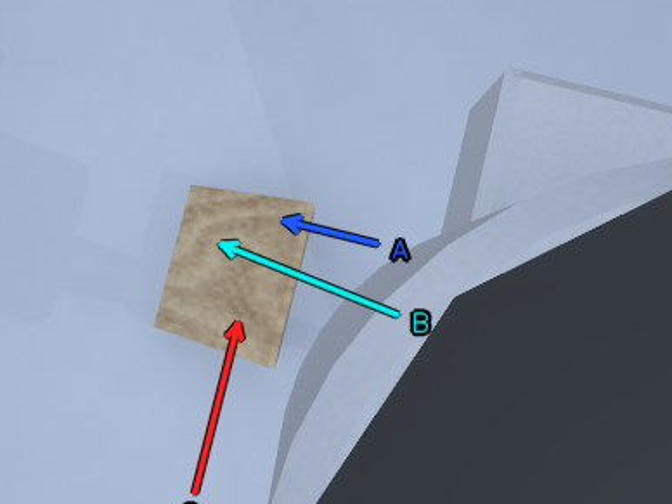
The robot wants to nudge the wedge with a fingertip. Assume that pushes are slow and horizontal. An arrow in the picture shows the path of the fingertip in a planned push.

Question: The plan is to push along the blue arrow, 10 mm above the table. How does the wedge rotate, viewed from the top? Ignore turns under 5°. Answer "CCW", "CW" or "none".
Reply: CCW
